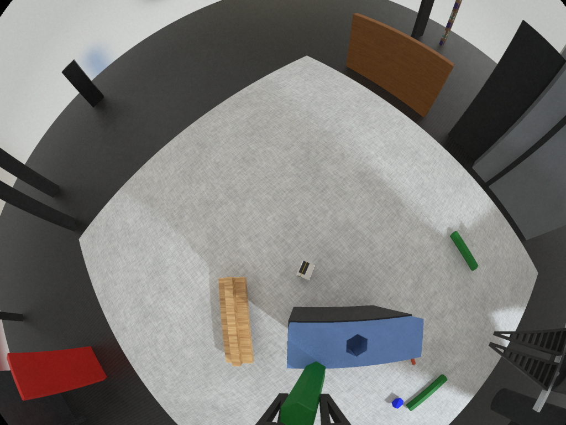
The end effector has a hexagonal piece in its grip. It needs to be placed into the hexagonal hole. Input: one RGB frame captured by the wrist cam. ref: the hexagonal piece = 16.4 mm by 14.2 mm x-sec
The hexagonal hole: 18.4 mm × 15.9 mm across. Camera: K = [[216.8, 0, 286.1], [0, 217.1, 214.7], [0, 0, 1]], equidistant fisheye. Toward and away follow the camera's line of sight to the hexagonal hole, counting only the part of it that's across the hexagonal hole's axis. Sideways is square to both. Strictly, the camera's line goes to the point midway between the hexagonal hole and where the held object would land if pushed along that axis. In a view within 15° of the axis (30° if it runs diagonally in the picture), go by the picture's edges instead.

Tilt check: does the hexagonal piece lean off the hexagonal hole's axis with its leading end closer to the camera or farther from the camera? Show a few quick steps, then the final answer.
Leading end at [315, 371]
50 mm back along its center line: [305, 396]
If it were straight, that would be at [320, 404]
The difference has a component of 11.8 px closer to the camera
At about 1.52 px/mm, that's 11.8 / 1.52 = 7.8 mm
Its tail end leans asin(7.8 / 50) = 9° that way, so its leading end points farther from the camera
Final answer: farther
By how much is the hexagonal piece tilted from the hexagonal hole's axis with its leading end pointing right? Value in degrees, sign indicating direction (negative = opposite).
6
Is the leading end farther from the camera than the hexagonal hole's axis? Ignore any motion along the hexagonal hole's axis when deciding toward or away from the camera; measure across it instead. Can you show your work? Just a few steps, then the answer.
Leading end at [315, 371], hexagonal hole at [357, 345]
Gap along the axis ≈ 1.6 mm
Pushed straight in, it lands at [315, 370]
Its miss has a component of 4.7 px farther from the camera
Scale that way ≈ 1.17 px/mm
Offset = 4.7 / 1.17 = 4.0 mm
Final answer: yes
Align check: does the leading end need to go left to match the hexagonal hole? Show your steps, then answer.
Leading end at [315, 371], hexagonal hole at [357, 345]
Gap along the axis ≈ 1.6 mm
Pushed straight in, it lands at [315, 370]
Its miss has a component of 48.4 px left
Scale that way ≈ 1.37 px/mm
Offset = 48.4 / 1.37 = 35.3 mm
Final answer: no
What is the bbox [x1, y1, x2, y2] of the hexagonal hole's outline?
[346, 334, 367, 356]
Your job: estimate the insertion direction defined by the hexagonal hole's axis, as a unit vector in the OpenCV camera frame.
[0.07, 0.31, 0.95]
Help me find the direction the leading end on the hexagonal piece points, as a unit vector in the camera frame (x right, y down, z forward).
[0.23, 0.40, 0.89]
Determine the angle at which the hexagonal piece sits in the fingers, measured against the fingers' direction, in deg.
19 deg
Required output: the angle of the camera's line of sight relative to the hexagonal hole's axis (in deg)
22 deg
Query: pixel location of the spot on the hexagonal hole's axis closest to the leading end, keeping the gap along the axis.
[357, 346]
